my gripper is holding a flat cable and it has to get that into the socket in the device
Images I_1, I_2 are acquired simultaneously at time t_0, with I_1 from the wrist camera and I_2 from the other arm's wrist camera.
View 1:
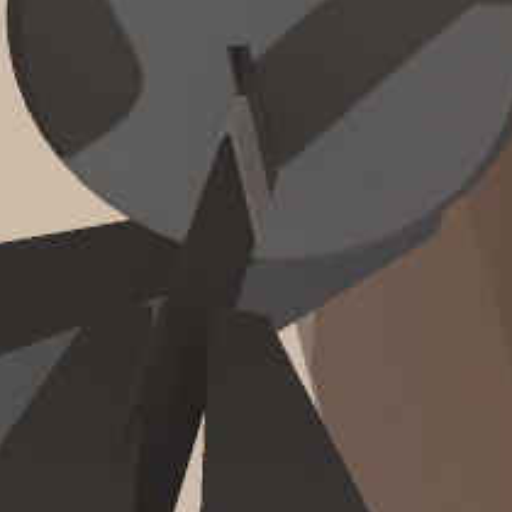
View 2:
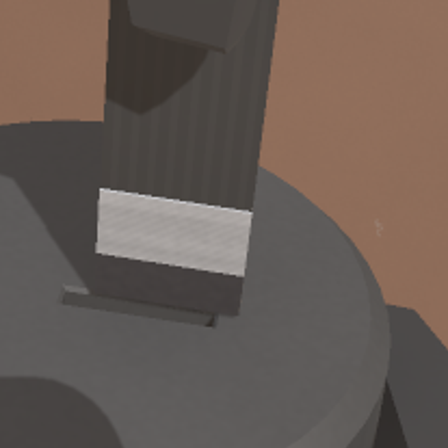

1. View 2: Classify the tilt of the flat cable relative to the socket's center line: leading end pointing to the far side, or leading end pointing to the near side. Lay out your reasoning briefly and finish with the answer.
If it were straight, the flat cable would be seen about 51° from end-on
It's seen about 45° from end-on
Its back end leans 51 - 45 = 6° to the near side, so its leading end points to the far side
Answer: Far side
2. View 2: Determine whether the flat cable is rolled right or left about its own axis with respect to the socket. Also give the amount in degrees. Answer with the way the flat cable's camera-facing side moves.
Left, 1°
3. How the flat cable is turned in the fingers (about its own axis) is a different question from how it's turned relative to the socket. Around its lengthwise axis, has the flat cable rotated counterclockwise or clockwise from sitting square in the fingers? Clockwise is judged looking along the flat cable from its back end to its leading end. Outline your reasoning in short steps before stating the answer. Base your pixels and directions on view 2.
Across its leading end, its midline runs from (95, 287) to (239, 310)
Square in the fingers, that would run from (101, 274) to (234, 324)
So it's rolled about 15° counterclockwise
Answer: Counterclockwise
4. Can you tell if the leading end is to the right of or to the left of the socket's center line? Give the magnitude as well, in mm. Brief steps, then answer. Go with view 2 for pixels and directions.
Leading end at (167, 299), socket at (138, 306)
Gap along the axis ≈ 0.7 mm
Pushed straight in, it lands at (166, 305)
Its miss has a component of 28.0 px right
Scale that way ≈ 13.36 px/mm
Offset = 28.0 / 13.36 = 2.1 mm
Answer: Right, 2.1 mm
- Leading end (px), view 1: (261, 124)
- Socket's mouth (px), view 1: (251, 102)
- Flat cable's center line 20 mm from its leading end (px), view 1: (215, 261)
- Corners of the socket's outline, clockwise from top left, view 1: (229, 48), (247, 46), (272, 154), (255, 156)
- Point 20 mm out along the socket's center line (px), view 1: (231, 233)
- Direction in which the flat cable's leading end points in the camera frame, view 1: [0.16, -0.45, 0.88]
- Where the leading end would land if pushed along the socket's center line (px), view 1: (261, 120)
